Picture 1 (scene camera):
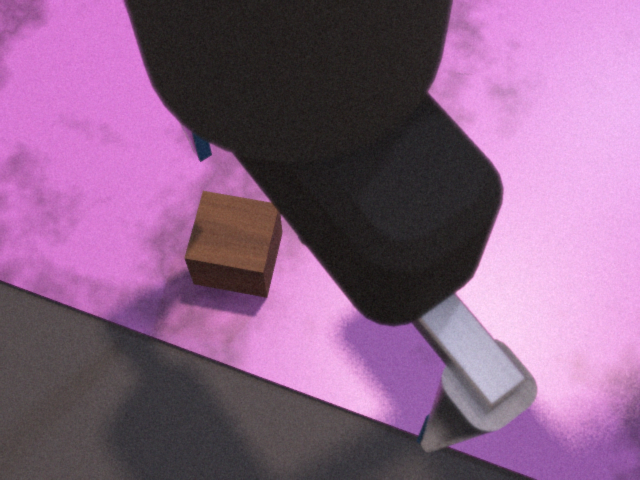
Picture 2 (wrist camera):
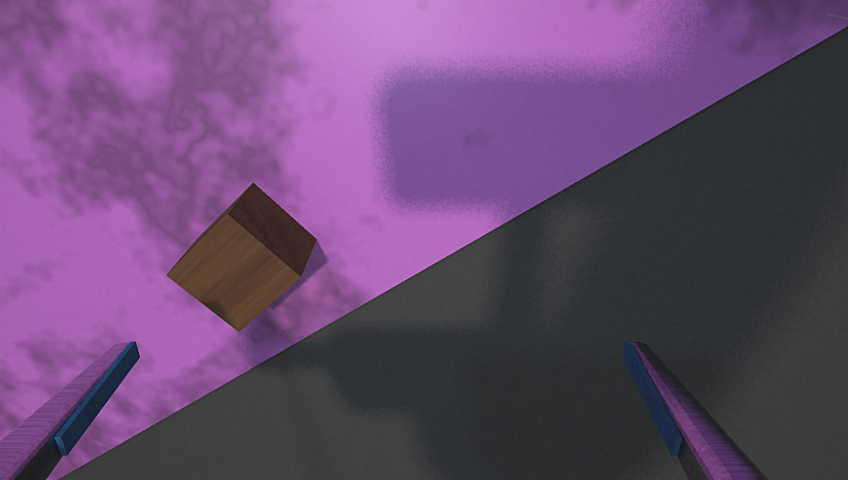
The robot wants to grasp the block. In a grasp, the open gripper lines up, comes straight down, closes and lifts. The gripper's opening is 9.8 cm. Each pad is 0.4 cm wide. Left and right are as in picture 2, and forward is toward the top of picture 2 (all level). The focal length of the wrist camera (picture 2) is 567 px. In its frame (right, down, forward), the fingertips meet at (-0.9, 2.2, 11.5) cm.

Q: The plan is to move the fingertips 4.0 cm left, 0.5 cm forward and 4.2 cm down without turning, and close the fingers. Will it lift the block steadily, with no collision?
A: No.

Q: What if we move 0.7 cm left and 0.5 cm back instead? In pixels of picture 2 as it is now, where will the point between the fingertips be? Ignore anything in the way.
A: (344, 367)

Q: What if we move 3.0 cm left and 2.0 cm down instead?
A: (257, 295)

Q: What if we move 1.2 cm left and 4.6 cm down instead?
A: (348, 247)

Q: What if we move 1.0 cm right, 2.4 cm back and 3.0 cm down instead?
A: (430, 354)

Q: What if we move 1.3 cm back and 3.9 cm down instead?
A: (392, 300)
